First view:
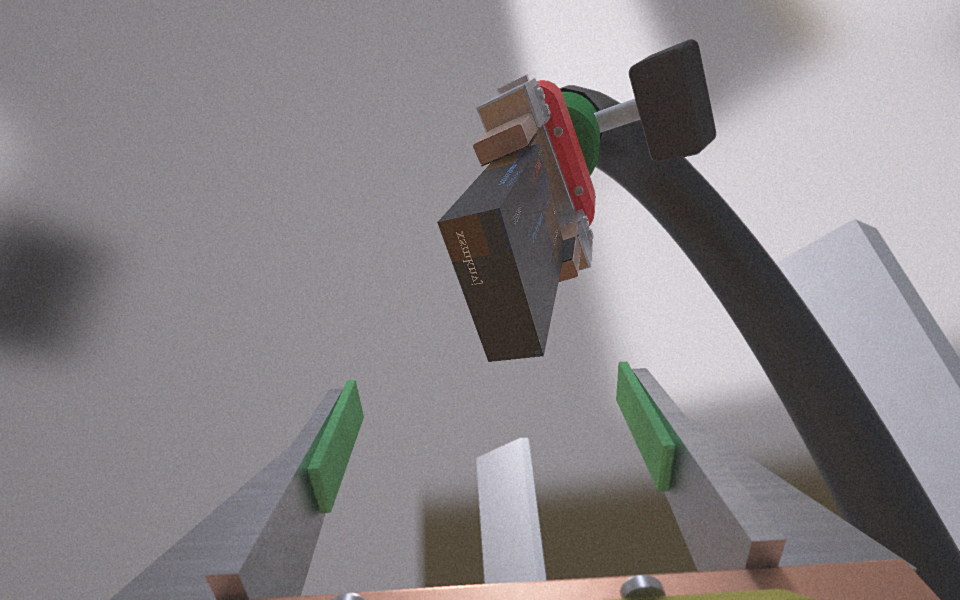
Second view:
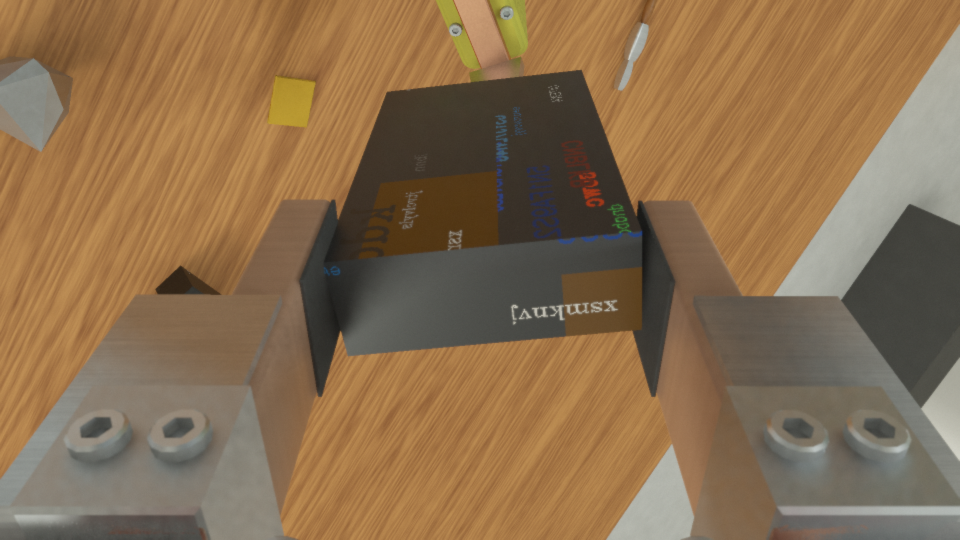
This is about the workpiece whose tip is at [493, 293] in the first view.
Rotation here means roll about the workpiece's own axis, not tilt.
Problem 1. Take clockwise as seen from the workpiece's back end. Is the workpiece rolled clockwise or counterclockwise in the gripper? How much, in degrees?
7 deg counterclockwise
